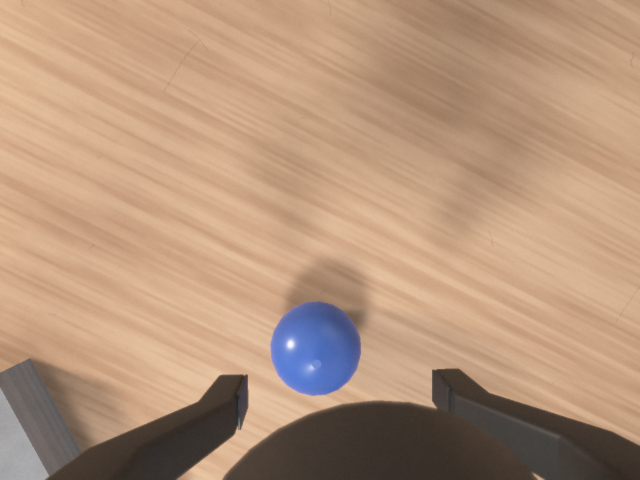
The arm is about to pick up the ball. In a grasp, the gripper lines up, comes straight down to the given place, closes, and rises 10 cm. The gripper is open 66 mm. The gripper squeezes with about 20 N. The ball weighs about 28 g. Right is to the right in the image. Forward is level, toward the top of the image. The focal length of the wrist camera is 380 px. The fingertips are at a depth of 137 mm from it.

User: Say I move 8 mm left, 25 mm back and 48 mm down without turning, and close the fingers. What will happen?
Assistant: It slips out as the fingers close.
